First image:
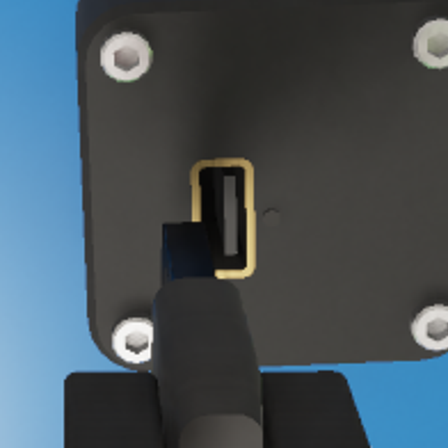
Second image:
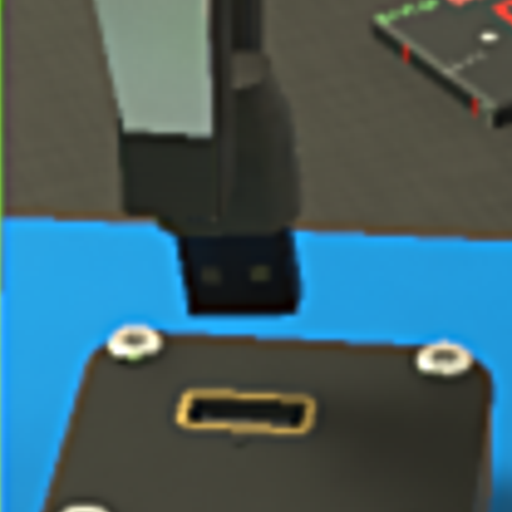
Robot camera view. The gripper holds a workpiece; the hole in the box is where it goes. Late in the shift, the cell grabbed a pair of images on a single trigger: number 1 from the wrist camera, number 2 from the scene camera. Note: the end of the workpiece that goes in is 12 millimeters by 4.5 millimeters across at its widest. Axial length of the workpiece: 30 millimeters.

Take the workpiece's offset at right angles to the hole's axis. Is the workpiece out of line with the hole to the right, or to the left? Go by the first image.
left
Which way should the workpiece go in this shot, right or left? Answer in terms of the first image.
It should go right.
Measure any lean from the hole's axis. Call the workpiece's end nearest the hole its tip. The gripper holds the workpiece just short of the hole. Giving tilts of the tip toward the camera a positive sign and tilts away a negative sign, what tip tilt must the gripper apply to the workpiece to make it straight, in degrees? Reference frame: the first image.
-7.1°
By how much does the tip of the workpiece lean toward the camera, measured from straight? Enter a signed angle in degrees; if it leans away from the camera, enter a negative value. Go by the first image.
7.1°
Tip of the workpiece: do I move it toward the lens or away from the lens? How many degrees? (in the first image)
Away from the lens, 7.1°
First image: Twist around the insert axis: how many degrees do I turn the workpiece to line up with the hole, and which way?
2.5°, counterclockwise
